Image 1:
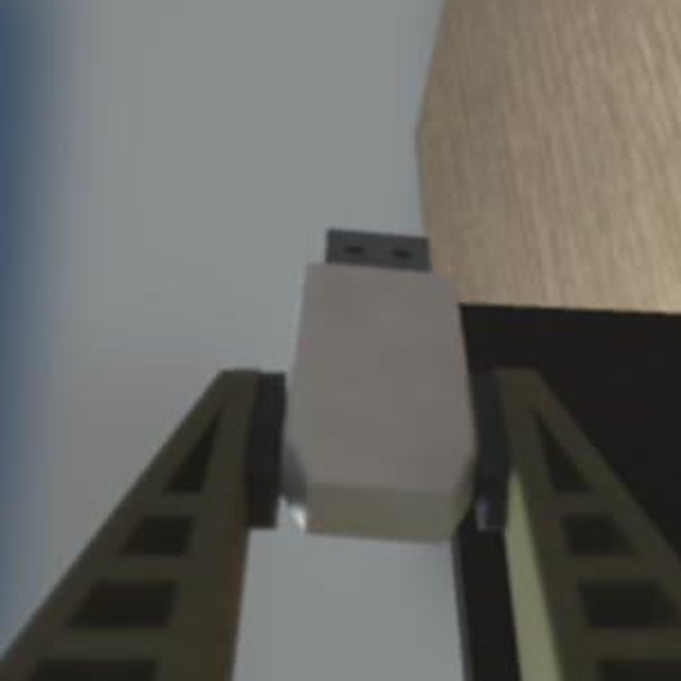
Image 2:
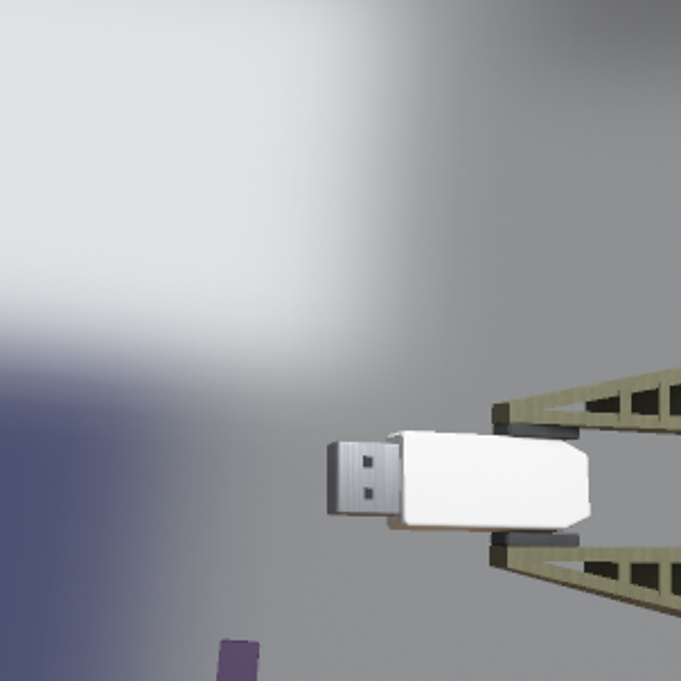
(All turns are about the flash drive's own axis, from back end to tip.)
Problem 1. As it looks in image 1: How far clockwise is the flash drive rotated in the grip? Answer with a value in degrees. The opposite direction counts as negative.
6
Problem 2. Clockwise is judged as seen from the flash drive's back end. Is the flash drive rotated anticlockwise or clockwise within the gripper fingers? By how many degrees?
6 degrees clockwise
